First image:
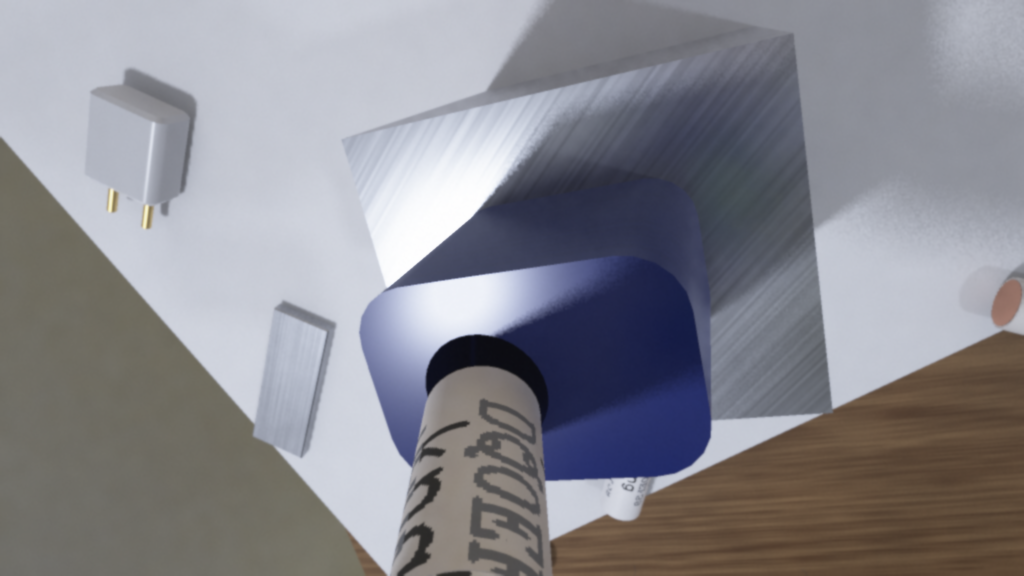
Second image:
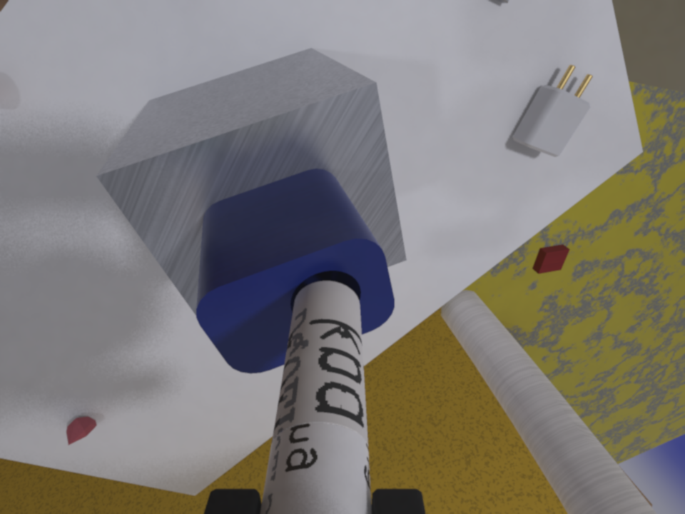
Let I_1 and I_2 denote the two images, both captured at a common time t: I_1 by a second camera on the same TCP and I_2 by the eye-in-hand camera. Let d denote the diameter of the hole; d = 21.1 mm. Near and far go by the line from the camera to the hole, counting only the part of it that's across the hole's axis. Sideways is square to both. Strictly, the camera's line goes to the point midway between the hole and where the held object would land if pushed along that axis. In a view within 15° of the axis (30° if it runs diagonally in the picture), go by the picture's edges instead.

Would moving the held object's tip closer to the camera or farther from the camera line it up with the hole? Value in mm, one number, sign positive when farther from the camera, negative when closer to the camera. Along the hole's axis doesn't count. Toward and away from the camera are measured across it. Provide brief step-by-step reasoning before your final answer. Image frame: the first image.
The first image: tip at (482, 415), hole at (485, 392)
The second image: tip at (327, 305), hole at (326, 299)
Let g be the gap along the axis, d the offset away from the first image's camera, and s the offset to the right in the first image
s ≈ 1.4 mm
In the first image it looks 3.3 mm out along the axis: 0.57 g + 0.82 d - 0.01 s = 3.3
In the second image it looks 1.6 mm out along the axis: 0.68 g - 0.57 d - 0.47 s = 1.6
Solving: g = 4.2 mm, d = 1.1 mm
Answer: -1.1
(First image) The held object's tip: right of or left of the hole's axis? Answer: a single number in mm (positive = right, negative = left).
1.4
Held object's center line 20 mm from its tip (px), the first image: (476, 501)
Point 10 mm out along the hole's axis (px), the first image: (465, 425)
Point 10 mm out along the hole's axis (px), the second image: (334, 323)
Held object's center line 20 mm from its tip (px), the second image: (324, 362)
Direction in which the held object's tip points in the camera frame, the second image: [0.00, -0.56, 0.83]
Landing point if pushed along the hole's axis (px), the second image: (323, 296)
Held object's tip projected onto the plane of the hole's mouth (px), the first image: (490, 401)
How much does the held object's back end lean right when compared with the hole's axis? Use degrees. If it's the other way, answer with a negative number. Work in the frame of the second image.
-15
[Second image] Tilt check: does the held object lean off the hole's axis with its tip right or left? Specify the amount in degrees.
15° right
